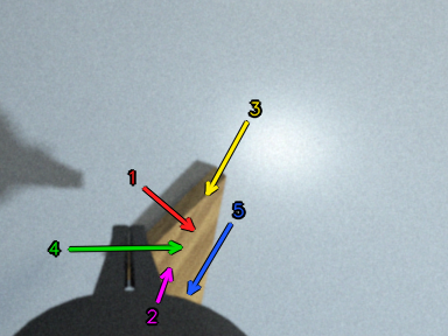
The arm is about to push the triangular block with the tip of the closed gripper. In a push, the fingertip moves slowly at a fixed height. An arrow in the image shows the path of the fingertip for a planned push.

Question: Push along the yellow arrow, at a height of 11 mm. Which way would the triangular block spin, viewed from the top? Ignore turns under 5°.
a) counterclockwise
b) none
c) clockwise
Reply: b
